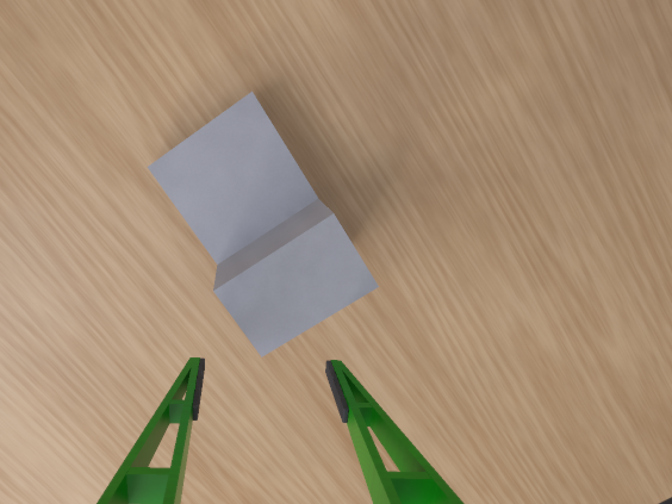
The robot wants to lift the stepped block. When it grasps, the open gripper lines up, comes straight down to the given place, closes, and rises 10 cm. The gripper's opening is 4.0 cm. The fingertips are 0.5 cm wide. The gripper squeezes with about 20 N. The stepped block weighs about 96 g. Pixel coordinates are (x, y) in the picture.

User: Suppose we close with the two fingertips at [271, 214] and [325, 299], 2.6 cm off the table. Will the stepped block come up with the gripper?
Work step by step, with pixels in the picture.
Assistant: Way in: clear.
The fingers overlap it by 2.4 cm from their tips.
Width at the pads: 2.9 cm
Once gripped, the pads press on it head-on.
Weight: about 96 g
Center of mass: [268, 236], 1.4 cm horizontally from the middle of where it's gripped
The pads can hold that.
Answer: Yes
